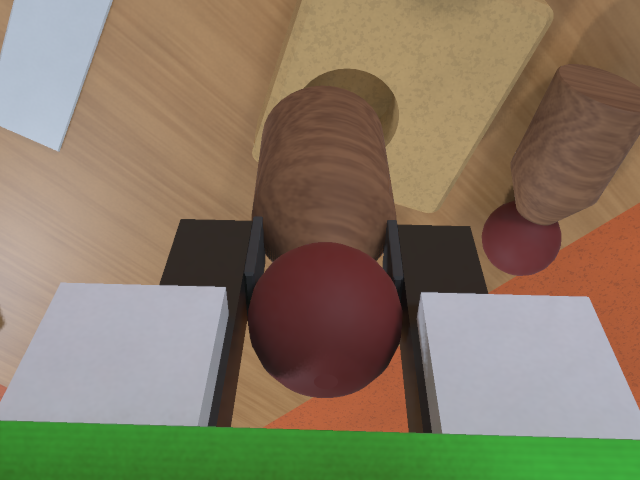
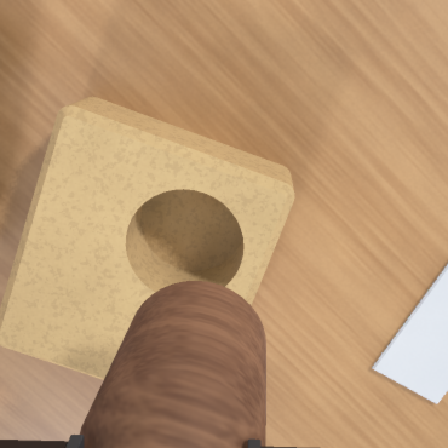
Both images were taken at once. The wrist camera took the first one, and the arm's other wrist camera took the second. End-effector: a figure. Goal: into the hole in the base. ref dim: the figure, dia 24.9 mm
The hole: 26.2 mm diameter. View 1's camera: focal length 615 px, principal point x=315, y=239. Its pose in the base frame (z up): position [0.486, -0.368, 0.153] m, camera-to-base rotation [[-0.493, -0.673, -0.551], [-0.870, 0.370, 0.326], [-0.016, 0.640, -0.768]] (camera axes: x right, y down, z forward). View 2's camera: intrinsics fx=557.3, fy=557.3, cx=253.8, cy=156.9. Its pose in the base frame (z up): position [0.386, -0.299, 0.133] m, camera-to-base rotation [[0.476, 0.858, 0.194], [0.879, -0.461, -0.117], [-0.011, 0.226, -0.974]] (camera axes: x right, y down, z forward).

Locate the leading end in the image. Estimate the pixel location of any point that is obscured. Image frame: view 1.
x=322, y=140
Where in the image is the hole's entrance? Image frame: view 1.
x=345, y=118
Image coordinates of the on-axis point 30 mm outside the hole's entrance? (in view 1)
x=348, y=189
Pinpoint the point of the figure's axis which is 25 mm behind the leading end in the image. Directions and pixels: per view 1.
x=323, y=215
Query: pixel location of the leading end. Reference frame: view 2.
x=197, y=343
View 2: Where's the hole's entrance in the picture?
x=184, y=246
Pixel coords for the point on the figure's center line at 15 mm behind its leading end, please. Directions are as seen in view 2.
x=185, y=396
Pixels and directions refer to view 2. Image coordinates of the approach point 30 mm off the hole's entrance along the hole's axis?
x=160, y=314
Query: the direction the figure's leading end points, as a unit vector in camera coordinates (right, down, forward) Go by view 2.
[0.03, -0.21, 0.98]
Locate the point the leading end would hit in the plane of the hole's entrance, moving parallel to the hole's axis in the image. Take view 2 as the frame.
x=209, y=282
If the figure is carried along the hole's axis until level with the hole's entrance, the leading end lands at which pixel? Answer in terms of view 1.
x=323, y=86
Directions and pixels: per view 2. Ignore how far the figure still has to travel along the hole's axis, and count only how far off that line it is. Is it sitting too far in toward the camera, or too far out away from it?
Too far out away from it
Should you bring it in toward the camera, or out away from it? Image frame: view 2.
In toward the camera
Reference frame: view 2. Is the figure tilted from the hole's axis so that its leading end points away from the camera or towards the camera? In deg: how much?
0°
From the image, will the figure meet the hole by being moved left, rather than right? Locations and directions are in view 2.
Yes
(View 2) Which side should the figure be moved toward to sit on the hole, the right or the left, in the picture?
left
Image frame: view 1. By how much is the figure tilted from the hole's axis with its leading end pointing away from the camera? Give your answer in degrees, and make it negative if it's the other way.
-1
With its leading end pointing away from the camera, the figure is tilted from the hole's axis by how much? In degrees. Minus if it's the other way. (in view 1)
-1
